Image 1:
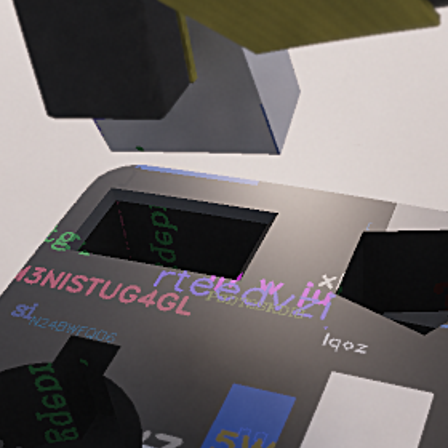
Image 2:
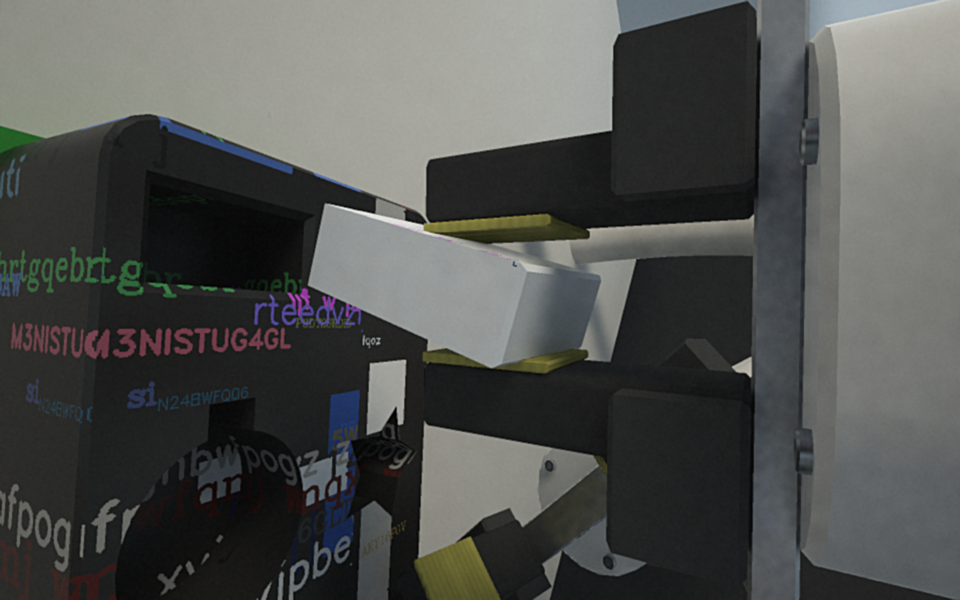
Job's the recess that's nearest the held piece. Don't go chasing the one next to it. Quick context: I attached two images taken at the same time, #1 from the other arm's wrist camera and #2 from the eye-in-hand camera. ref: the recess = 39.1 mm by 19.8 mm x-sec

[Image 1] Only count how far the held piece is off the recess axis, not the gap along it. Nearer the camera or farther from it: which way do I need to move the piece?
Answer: Farther from it.
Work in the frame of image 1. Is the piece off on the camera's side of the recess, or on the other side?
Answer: the camera's side
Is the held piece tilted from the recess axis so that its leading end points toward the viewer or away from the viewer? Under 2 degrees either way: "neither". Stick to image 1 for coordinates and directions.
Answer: Away
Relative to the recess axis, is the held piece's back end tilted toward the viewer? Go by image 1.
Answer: Yes
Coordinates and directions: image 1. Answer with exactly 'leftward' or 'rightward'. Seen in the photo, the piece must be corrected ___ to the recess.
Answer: leftward
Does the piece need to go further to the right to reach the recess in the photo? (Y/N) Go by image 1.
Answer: N
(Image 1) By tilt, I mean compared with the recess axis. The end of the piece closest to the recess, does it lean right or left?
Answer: It leans right.
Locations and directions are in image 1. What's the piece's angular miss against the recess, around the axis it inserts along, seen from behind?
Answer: 3 degrees counterclockwise
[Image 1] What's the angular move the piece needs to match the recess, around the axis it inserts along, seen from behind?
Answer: 3 degrees clockwise
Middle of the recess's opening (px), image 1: (170, 230)
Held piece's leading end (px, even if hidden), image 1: (205, 124)
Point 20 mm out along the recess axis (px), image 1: (156, 156)
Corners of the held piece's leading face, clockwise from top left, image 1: (142, 99), (296, 98), (278, 154), (118, 151)
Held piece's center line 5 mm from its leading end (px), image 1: (198, 107)
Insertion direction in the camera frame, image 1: [0.08, 0.68, 0.73]
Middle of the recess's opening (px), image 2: (242, 246)
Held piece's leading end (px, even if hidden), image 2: (378, 252)
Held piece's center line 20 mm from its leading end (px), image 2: (445, 275)
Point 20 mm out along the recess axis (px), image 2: (304, 244)
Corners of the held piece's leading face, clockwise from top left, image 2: (324, 208), (432, 230), (419, 285), (309, 279)
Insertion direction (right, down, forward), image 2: [-0.90, -0.02, 0.44]
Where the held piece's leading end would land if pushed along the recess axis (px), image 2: (287, 255)
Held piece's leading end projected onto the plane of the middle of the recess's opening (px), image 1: (222, 239)
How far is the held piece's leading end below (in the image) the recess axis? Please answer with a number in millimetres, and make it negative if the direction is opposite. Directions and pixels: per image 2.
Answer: 2.4
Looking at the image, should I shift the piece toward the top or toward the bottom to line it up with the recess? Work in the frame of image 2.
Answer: Shift it toward the top of the image.
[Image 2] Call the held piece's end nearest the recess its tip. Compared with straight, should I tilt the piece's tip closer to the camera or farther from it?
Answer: Closer to the camera.
